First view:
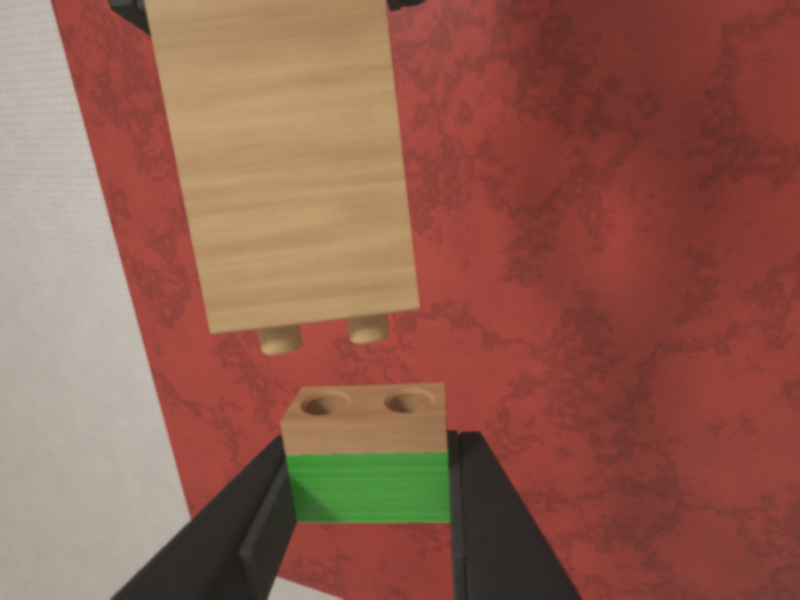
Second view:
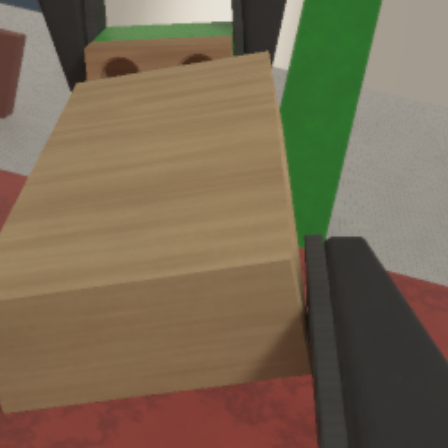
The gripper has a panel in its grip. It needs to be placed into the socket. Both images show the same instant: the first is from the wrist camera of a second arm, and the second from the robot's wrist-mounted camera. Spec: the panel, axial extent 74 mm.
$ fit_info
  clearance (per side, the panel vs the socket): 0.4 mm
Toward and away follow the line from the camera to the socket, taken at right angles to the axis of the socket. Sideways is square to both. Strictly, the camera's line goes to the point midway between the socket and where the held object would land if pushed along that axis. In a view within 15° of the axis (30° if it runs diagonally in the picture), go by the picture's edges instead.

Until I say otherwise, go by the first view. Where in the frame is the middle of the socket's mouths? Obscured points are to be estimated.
(367, 401)

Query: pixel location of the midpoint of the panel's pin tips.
(326, 344)

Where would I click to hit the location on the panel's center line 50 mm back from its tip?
(285, 76)

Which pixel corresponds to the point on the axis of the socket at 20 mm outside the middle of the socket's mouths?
(356, 308)

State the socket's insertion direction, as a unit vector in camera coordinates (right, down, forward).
[0.08, 0.96, 0.28]

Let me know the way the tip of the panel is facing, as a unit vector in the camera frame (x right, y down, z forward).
[0.12, 0.98, 0.17]

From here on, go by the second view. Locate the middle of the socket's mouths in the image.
(158, 78)

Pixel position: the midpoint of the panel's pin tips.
(182, 92)

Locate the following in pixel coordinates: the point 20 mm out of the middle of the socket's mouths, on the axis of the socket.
(143, 106)

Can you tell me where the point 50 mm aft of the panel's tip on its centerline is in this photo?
(159, 225)

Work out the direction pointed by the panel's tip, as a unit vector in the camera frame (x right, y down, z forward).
[0.05, -0.29, 0.96]

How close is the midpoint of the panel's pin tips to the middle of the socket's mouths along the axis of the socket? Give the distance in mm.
12.9 mm

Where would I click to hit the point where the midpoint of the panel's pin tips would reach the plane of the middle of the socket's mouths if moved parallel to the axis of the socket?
(189, 75)

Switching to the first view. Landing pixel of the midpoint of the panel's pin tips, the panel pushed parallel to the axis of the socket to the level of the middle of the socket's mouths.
(334, 402)

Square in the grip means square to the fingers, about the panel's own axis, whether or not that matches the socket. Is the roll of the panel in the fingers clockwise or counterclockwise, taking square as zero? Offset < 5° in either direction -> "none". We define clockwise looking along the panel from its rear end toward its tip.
Counterclockwise

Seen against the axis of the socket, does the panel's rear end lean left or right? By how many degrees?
Left, 1°

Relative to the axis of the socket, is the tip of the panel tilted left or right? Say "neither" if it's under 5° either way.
neither

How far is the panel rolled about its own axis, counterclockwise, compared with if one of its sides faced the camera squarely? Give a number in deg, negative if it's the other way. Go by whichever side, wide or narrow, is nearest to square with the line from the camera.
-10

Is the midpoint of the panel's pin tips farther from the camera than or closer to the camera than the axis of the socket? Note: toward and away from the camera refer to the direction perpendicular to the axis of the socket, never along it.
Farther

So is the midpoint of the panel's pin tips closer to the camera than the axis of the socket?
No

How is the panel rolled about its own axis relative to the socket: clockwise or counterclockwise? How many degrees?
Counterclockwise, 7°

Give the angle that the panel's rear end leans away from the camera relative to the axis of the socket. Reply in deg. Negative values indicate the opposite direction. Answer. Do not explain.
6

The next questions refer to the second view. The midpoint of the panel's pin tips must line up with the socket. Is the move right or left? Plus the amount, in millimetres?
Left, 5.7 mm
